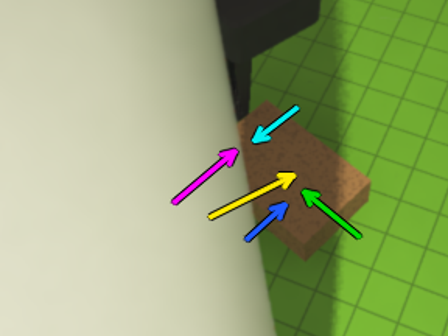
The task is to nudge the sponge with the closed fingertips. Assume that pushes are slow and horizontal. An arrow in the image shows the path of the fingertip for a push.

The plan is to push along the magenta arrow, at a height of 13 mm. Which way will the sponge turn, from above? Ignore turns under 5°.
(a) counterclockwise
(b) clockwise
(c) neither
b
